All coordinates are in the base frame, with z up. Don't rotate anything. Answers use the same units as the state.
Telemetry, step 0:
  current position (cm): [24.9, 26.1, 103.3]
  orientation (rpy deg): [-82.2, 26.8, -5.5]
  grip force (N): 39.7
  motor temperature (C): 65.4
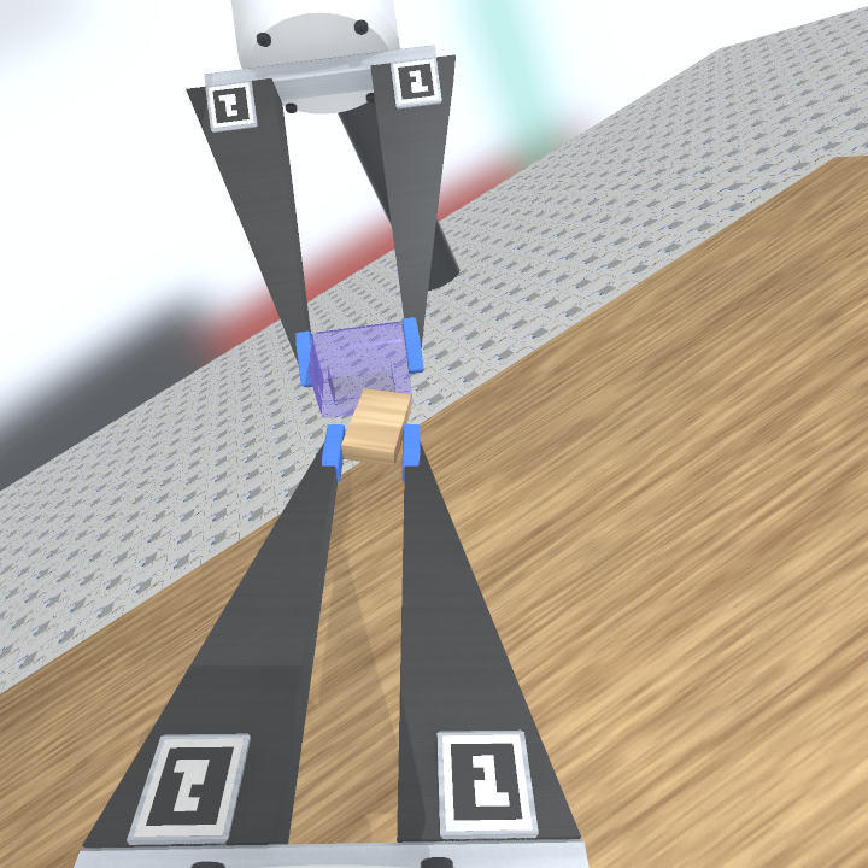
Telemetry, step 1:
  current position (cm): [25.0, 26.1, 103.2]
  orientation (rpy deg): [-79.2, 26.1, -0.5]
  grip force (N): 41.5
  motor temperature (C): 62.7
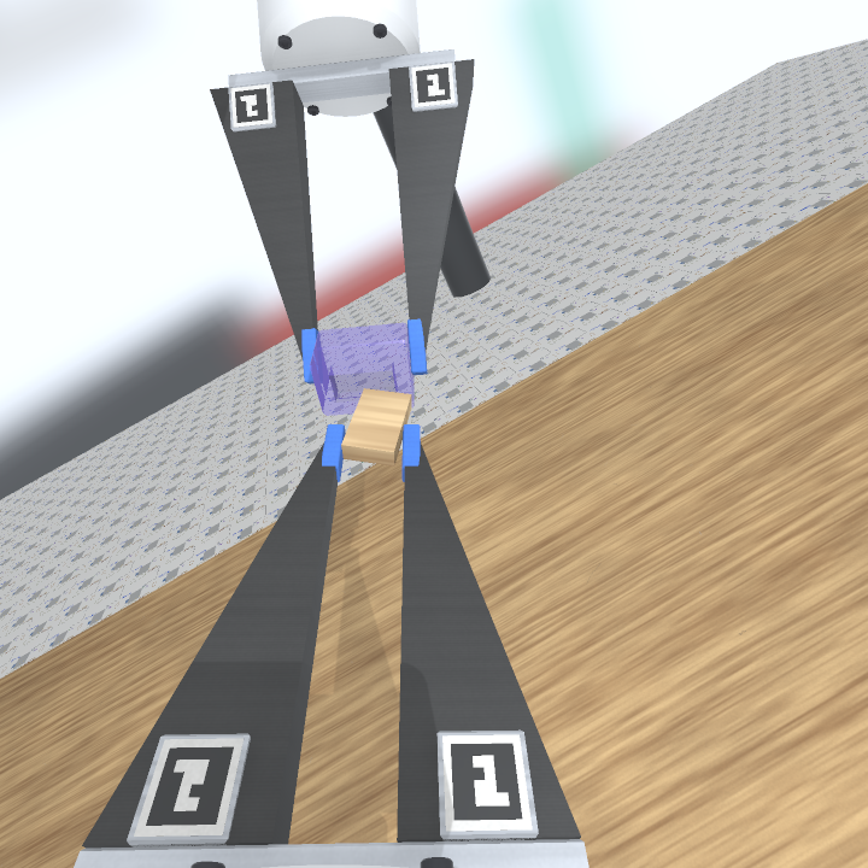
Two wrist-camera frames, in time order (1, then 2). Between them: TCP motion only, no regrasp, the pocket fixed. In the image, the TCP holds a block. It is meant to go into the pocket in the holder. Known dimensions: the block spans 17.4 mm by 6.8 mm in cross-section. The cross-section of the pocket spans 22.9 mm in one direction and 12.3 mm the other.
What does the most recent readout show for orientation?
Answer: [-79.2, 26.1, -0.5]

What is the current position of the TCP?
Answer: [25.0, 26.1, 103.2]
